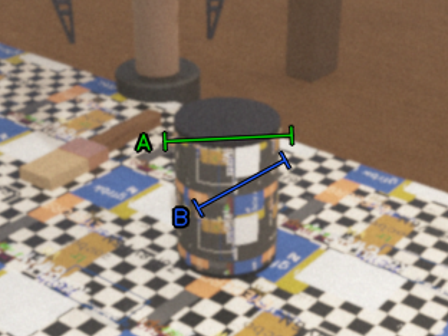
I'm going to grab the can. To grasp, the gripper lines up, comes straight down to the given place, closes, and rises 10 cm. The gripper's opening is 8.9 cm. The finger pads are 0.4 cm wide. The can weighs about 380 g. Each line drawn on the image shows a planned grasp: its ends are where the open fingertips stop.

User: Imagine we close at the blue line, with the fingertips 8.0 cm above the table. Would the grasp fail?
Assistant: Yes
